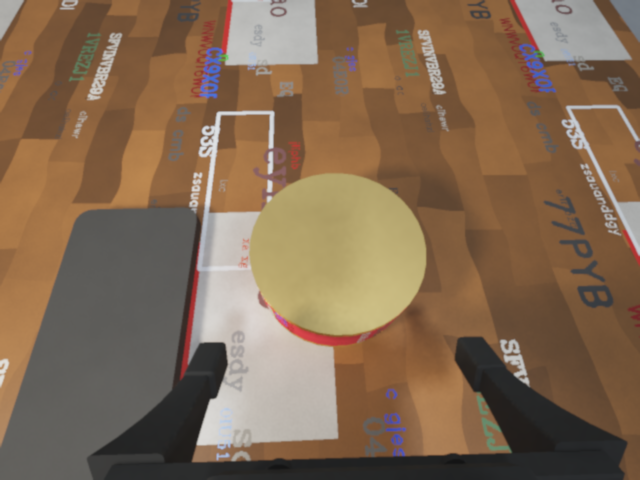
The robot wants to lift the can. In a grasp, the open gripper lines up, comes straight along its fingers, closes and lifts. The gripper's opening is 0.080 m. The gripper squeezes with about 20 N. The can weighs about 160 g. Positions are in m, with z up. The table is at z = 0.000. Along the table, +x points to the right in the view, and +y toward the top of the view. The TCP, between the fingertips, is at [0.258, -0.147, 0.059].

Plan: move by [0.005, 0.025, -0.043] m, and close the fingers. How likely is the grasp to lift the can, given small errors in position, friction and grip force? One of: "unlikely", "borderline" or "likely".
borderline

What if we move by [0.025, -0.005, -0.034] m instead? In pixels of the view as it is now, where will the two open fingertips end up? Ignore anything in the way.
[301, 376] and [484, 372]

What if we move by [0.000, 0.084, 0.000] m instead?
[249, 161] and [423, 159]
